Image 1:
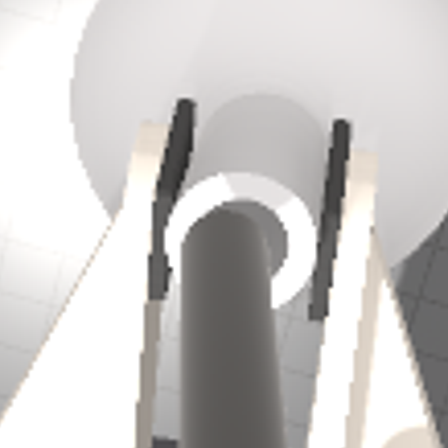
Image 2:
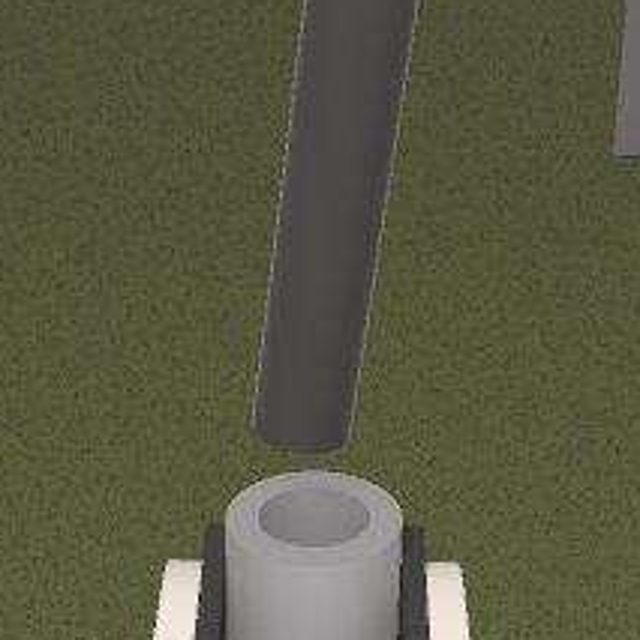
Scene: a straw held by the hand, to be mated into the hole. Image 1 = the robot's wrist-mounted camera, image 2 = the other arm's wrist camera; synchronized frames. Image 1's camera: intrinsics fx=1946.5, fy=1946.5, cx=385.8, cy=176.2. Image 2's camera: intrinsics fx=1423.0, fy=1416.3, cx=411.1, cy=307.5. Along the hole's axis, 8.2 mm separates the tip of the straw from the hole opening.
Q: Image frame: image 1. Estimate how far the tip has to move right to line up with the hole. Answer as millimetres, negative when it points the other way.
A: 1.6
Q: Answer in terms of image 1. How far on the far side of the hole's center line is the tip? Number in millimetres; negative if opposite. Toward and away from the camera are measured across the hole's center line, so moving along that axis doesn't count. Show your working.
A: Image 1: tip at (224, 251), hole at (241, 244)
Image 2: tip at (301, 428), hole at (314, 516)
Let g be the gap along the axis, d the offset away from image 1's camera, and s the offset to the right in image 1
s ≈ -1.6 mm
In image 1 it looks 1.1 mm out along the axis: 0.36 g + 0.93 d + 0.01 s = 1.1
In image 2 it looks 8.0 mm out along the axis: 0.84 g - 0.53 d - 0.07 s = 8.0
Solving: g = 8.2 mm, d = -2.0 mm
Answer: -2.0
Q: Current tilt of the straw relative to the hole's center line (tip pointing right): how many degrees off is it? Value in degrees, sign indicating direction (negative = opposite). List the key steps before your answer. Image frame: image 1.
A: Tip at (224, 251)
30 mm back along its center line: (230, 376)
If it were straight, that would be at (192, 368)
The difference has a component of 38.0 px right
At about 11.11 px/mm, that's 38.0 / 11.11 = 3.4 mm
Its tail end leans asin(3.4 / 30) = 7° that way, so its tip points left
Answer: -7
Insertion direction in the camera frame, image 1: [0.02, -0.32, 0.95]
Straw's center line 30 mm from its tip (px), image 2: (344, 118)
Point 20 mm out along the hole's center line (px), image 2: (316, 321)
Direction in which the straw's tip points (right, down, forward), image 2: [-0.15, 0.90, 0.41]
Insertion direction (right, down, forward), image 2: [-0.04, 0.91, 0.41]
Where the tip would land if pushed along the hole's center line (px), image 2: (300, 504)
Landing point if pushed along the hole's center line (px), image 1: (231, 224)
